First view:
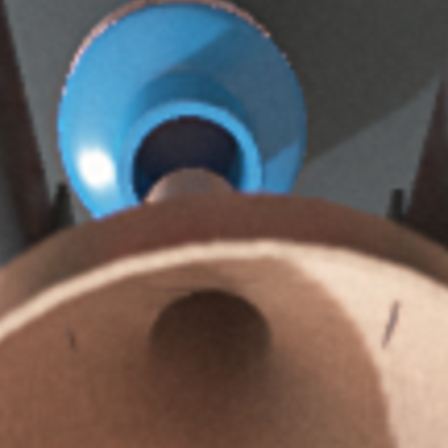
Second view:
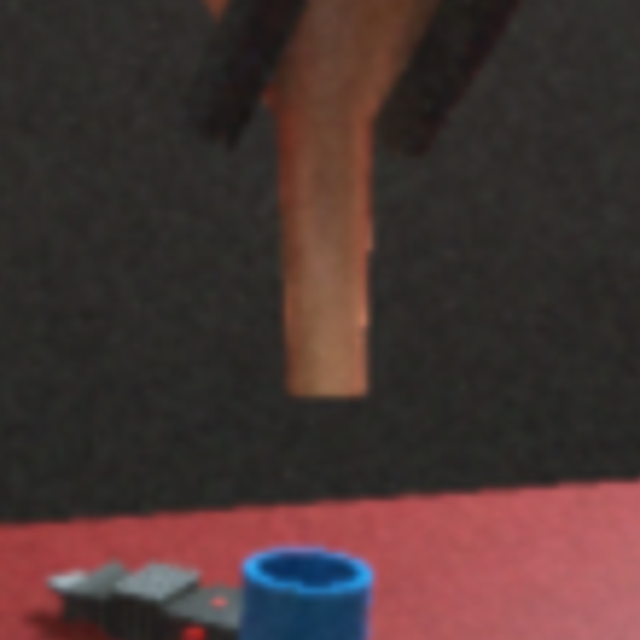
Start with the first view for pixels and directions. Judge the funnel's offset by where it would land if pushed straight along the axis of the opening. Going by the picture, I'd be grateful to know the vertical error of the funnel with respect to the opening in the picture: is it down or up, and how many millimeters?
Up, 1.0 mm

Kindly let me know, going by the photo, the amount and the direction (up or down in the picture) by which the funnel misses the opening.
Up, 1.0 mm

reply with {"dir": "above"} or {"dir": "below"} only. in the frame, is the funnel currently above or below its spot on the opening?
{"dir": "above"}

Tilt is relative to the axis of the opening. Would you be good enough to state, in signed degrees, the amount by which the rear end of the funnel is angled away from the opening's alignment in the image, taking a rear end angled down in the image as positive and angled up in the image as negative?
+7°
